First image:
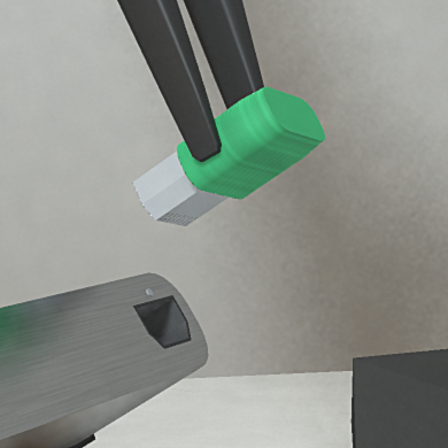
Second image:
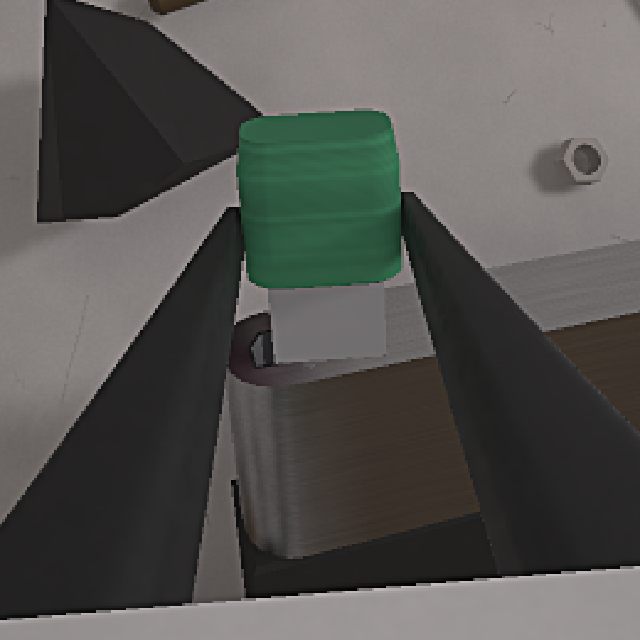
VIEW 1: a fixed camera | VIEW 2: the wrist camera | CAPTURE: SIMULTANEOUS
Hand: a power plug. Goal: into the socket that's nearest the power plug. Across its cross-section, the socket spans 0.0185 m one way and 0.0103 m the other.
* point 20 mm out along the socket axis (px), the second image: (291, 250)
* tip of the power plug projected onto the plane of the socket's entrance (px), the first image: (115, 237)
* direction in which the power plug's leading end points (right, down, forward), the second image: [0.06, 0.94, 0.35]
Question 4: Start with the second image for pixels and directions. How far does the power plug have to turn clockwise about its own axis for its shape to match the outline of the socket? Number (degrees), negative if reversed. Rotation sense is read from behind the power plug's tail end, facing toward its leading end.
-13
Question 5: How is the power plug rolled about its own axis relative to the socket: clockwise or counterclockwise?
clockwise
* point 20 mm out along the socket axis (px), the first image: (232, 279)
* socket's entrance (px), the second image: (298, 341)
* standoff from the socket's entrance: 14.4 mm
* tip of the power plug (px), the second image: (329, 343)
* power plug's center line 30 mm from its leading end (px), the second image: (318, 176)
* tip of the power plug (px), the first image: (162, 205)
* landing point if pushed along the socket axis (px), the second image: (334, 414)
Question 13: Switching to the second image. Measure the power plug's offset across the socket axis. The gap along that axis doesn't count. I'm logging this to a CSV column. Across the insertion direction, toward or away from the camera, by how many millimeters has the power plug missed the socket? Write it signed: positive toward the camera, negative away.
22.3
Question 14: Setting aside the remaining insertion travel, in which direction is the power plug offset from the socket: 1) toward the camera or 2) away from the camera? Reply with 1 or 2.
1
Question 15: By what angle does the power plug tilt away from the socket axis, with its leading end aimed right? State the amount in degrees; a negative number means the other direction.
0
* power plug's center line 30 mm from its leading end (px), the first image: (264, 134)
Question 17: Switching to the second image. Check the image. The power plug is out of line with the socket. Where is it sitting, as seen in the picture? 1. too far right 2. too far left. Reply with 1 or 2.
1
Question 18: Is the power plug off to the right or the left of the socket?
It's off to the right.
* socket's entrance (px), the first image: (165, 322)
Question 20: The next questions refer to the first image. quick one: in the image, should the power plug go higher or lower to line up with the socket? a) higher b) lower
b
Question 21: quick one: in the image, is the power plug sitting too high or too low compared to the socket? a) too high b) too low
a
